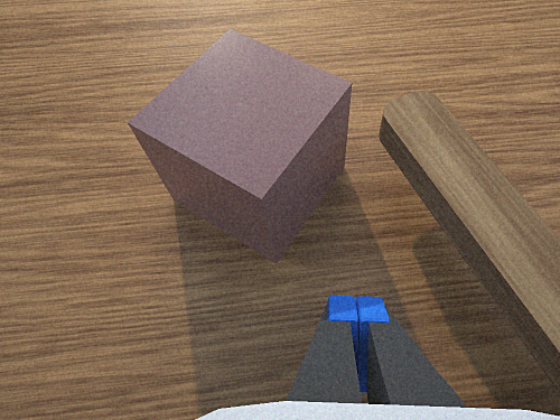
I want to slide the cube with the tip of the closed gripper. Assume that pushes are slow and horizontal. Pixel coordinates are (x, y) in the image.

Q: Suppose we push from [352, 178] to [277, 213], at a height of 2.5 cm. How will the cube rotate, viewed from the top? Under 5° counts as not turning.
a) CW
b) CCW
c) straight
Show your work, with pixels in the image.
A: In the image, it goes mostly left.
The center of mass is at [253, 147].
The push's line passes below the center of mass.
Pushing left, below the center of mass, turns it clockwise.
Answer: a
